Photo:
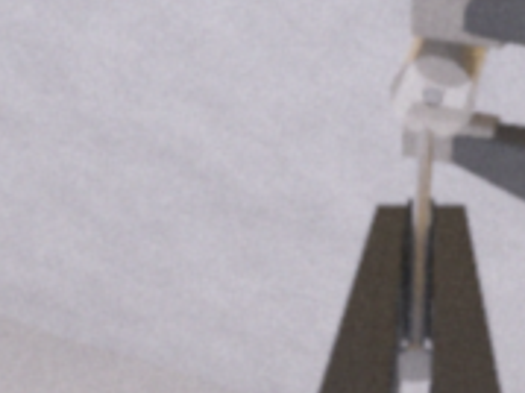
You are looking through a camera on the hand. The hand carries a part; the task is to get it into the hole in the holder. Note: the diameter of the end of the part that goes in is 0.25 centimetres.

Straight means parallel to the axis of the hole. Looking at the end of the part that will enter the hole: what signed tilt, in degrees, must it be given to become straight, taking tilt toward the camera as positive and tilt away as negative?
-3°
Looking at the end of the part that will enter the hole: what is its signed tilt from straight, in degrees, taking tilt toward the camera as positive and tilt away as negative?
3°
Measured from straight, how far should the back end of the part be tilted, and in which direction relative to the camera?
3°, toward the camera
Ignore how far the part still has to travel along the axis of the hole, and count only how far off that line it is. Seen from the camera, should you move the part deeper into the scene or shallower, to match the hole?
Shallower
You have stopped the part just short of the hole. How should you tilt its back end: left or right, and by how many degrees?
Left, 8°
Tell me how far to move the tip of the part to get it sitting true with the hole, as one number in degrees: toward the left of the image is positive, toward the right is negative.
-8°
